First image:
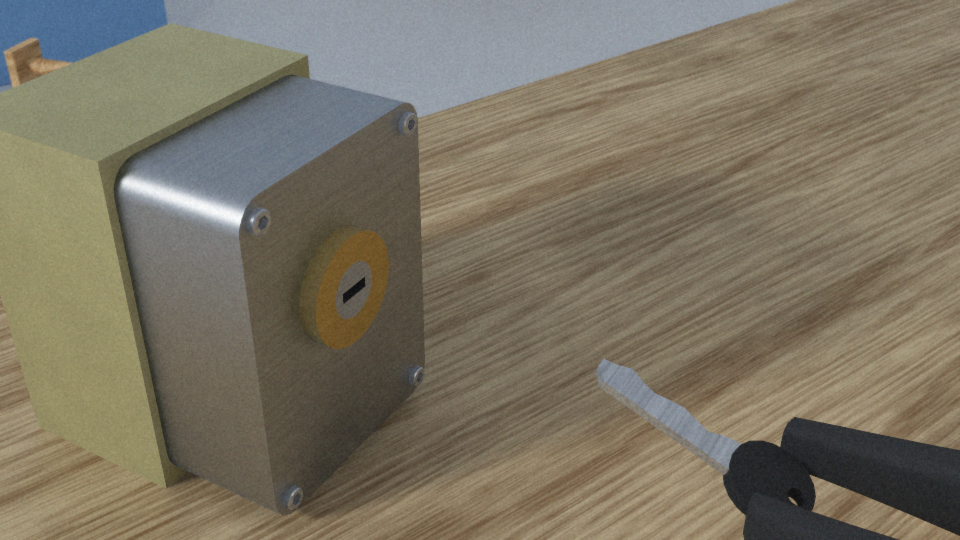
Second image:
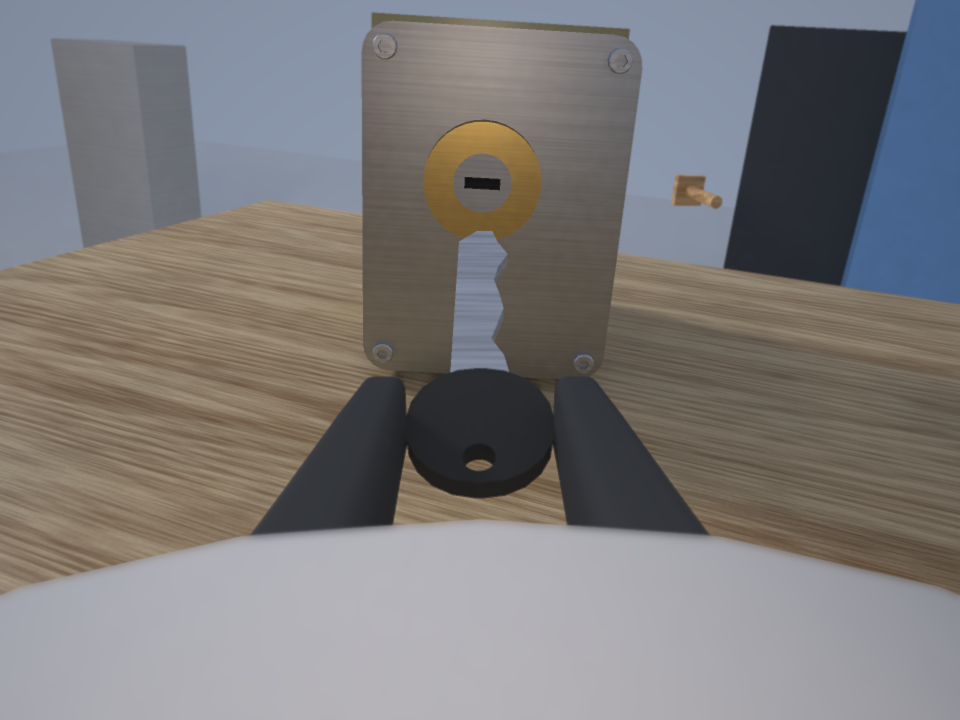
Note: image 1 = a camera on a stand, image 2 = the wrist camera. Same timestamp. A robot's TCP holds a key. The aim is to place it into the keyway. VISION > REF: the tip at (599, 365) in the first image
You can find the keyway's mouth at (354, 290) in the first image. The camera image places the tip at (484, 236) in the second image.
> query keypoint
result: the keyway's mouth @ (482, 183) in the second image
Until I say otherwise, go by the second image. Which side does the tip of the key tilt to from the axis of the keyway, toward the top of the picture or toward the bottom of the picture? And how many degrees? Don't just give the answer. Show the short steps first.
Tip at (484, 236)
50 mm back along its center line: (478, 489)
If it were straight, that would be at (487, 355)
The difference has a component of 148.9 px toward the bottom of the picture
At about 8.11 px/mm, that's 148.9 / 8.11 = 18.4 mm
Its back end leans asin(18.4 / 50) = 22° that way, so its tip points toward the top of the picture
Answer: 22° up
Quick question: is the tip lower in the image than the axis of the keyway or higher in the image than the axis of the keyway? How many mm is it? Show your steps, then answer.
Tip at (484, 236), keyway at (482, 183)
Gap along the axis ≈ 62.2 mm
Pushed straight in, it lands at (483, 173)
Its miss has a component of 9.6 px toward the top of the picture
Scale that way ≈ 4.2 px/mm
Offset = 9.6 / 4.2 = 2.3 mm
Answer: 2.3 mm higher
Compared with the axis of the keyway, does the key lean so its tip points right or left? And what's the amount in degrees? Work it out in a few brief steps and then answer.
Tip at (484, 236)
50 mm back along its center line: (478, 489)
If it were straight, that would be at (487, 355)
The difference has a component of 8.8 px left
At about 9.18 px/mm, that's 8.8 / 9.18 = 1.0 mm
Its back end leans asin(1.0 / 50) = 1° that way, so its tip points right
Answer: 1° right
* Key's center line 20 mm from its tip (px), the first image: (680, 422)
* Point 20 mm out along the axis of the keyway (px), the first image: (426, 315)
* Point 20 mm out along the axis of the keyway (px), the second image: (482, 199)
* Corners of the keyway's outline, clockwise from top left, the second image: (464, 176), (500, 178), (499, 190), (464, 188)
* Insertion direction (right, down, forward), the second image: [0.00, -0.40, 0.92]
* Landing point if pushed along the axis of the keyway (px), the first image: (353, 281)
